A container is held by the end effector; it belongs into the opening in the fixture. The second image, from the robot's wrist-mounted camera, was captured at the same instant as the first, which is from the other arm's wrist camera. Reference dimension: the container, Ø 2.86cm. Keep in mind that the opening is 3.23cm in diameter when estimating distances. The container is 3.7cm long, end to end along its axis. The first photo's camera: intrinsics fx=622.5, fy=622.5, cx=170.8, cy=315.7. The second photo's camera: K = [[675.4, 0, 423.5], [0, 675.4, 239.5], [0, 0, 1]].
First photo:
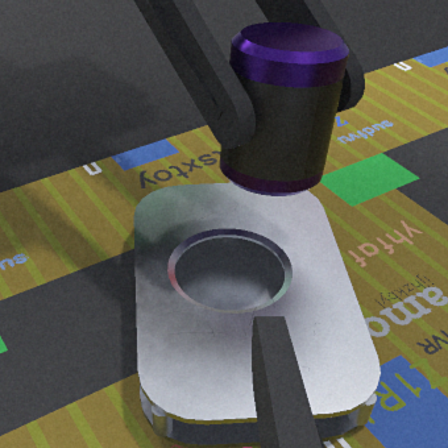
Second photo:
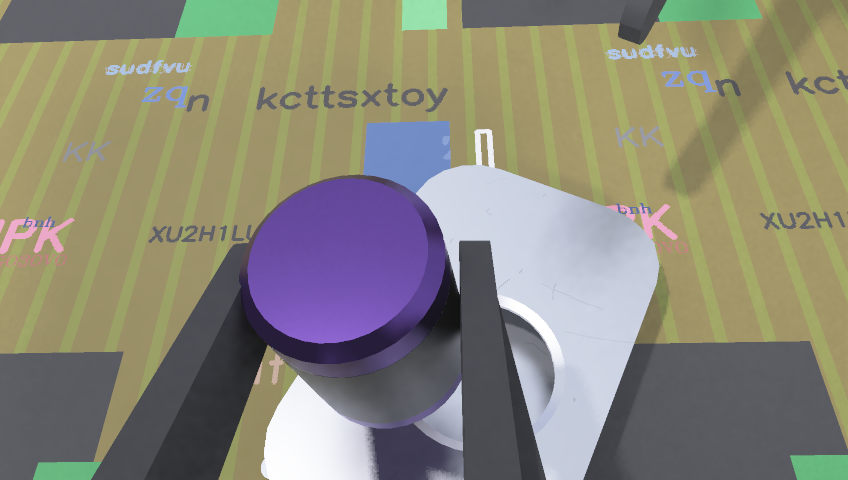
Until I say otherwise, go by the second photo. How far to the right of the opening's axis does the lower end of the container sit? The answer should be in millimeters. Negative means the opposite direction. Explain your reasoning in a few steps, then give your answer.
Bottom at (391, 350), opening at (478, 366)
Gap along the axis ≈ 22.4 mm
Pushed straight in, it lands at (400, 397)
Its miss has a component of 79.4 px to the left
Scale that way ≈ 4.79 px/mm
Offset = 79.4 / 4.79 = 16.6 mm
Answer: -16.6
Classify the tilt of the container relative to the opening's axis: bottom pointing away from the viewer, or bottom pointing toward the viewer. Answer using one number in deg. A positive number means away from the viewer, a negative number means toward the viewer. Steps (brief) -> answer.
Bottom at (391, 350)
30 mm back along its center line: (349, 277)
If it were straight, that would be at (374, 260)
The difference has a component of 14.2 px toward the viewer
At about 5.99 px/mm, that's 14.2 / 5.99 = 2.4 mm
Its upper end leans asin(2.4 / 30) = 5° that way, so its bottom points away from the viewer
Answer: 5
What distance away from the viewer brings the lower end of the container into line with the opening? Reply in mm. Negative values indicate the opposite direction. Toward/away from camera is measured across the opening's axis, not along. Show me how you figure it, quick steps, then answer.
The second photo: bottom at (391, 350), opening at (478, 366)
The first photo: bottom at (269, 174), opening at (229, 268)
Let g be the gap along the axis, d the offset away from the second photo's camera, and s the offset to the right in the second photo
s ≈ -16.6 mm
In the second photo it looks 1.6 mm out along the axis: 0.4 g + 0.91 d + 0.13 s = 1.6
In the first photo it looks 26.7 mm out along the axis: 0.74 g - 0.52 d - 0.43 s = 26.7
Solving: g = 22.4 mm, d = -5.7 mm
Answer: 5.7
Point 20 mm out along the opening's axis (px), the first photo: (233, 212)
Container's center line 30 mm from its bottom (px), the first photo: (286, 64)
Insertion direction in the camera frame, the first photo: [0.01, 0.68, 0.73]
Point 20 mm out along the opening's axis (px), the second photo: (480, 323)
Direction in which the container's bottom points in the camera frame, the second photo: [0.16, 0.48, 0.86]
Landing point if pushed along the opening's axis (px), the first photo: (262, 236)
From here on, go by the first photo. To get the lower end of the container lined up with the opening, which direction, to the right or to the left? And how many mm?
Left, 8.6 mm
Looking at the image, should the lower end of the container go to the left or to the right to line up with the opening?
Left
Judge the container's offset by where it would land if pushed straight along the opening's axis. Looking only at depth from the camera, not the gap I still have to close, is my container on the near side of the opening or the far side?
It's on the far side.
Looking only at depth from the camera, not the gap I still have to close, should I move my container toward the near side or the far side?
Toward the near side.
